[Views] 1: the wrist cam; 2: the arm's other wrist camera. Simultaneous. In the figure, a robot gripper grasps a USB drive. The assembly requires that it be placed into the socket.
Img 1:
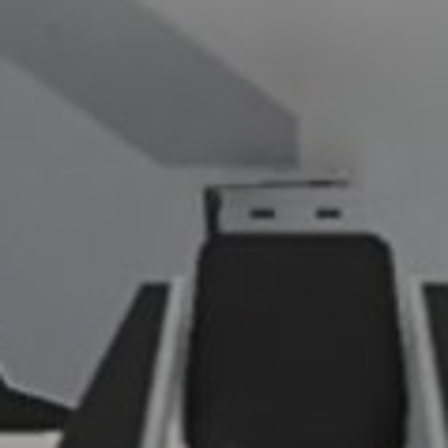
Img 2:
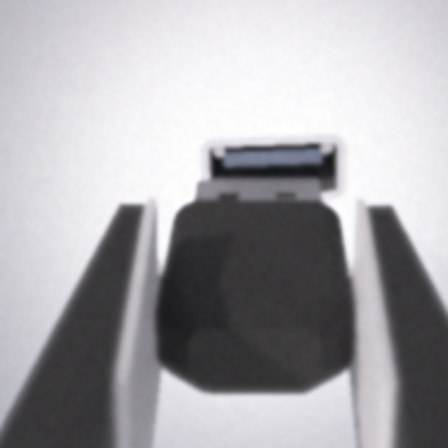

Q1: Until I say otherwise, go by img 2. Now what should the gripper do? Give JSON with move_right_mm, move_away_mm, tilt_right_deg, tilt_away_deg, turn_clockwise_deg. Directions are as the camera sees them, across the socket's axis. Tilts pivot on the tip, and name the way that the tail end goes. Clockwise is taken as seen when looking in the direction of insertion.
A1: {"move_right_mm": 1.6, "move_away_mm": -1.7, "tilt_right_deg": 0, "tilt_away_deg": 4, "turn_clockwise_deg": -3}

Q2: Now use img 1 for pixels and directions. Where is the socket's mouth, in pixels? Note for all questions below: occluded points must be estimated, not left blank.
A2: (277, 211)

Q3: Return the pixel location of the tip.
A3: (294, 210)

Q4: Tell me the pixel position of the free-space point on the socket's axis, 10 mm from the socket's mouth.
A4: (275, 254)

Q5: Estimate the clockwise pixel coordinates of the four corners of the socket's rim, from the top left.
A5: (202, 185), (349, 179), (351, 236), (205, 241)

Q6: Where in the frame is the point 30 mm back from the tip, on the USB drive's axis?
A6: (295, 391)

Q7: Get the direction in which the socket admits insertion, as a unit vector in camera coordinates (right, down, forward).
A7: [0.00, -0.43, 0.90]

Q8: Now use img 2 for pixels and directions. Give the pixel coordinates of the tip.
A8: (257, 201)

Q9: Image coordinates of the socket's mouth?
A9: (273, 169)

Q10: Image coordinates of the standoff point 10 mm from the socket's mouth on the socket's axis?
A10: (274, 205)

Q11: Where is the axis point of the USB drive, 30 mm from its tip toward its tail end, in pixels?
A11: (255, 314)

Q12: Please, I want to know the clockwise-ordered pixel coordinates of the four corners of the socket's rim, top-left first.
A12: (207, 146), (337, 141), (338, 191), (210, 196)

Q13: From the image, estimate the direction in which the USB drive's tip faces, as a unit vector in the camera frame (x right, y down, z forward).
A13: [0.01, -0.33, 0.94]

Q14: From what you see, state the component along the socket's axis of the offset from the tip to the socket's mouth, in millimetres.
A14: 4.4 mm

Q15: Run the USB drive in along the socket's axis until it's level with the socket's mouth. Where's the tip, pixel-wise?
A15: (257, 185)

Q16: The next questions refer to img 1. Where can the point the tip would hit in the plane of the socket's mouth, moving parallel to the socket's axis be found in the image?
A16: (295, 192)

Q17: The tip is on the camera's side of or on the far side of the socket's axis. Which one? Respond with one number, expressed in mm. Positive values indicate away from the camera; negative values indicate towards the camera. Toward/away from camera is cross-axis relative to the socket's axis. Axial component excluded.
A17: -1.8
